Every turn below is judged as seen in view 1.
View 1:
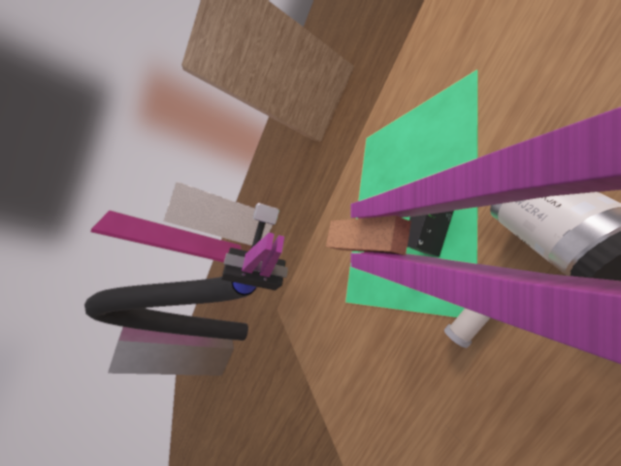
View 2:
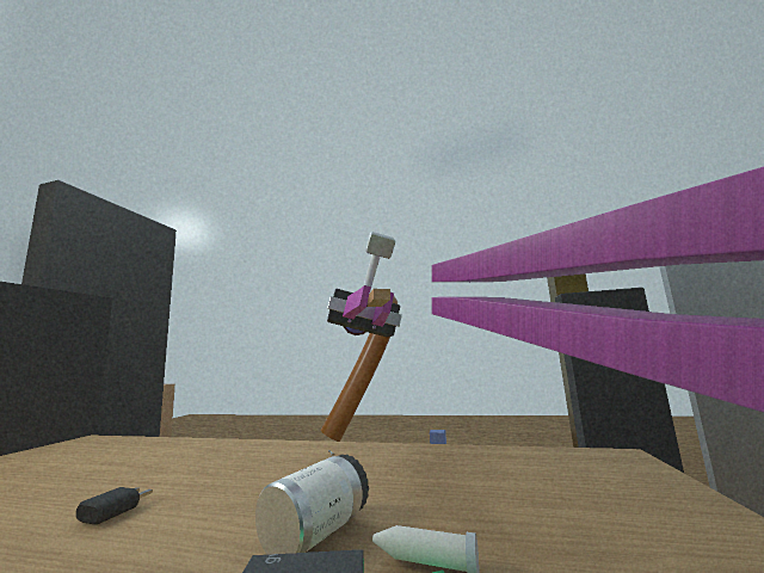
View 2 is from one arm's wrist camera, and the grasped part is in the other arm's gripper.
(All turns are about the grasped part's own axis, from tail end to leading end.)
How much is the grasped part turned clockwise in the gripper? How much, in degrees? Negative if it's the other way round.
13.4

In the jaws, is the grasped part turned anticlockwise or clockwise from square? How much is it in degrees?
Clockwise, 13.4°
